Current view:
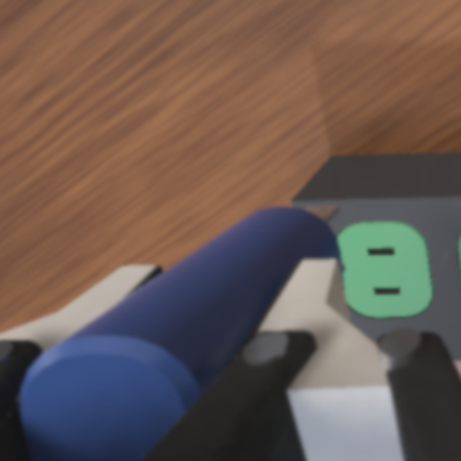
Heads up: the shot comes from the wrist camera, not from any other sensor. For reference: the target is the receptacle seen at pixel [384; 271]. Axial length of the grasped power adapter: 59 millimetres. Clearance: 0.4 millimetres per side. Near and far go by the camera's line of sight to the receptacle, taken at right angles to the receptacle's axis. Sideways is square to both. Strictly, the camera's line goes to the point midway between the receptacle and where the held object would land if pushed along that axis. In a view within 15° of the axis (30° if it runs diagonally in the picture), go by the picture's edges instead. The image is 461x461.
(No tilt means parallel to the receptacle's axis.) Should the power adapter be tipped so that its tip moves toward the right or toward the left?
Its tip should move toward the left.
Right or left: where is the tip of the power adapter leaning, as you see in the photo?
right
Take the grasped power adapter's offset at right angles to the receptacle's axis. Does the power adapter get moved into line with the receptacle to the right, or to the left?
right
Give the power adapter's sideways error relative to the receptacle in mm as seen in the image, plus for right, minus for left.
-15.1 mm
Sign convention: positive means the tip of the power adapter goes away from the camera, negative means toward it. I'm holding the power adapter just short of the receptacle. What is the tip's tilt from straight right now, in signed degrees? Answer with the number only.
9
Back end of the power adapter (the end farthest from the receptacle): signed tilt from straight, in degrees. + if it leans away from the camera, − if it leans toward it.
-9°
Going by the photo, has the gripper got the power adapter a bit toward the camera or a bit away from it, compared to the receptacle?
A bit toward the camera, 25.3 mm.
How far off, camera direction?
25.3 mm too close to the camera.
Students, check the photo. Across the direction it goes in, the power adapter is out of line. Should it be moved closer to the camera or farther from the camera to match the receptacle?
Farther
